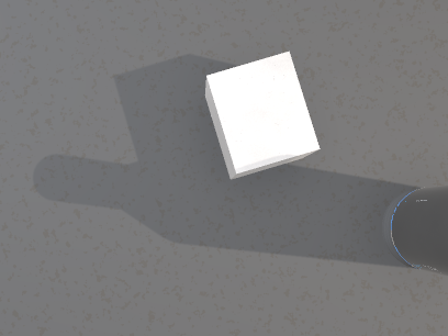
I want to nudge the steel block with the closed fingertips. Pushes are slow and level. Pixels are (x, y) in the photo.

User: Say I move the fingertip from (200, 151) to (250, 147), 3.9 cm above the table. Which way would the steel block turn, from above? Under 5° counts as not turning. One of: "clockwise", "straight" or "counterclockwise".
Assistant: counterclockwise
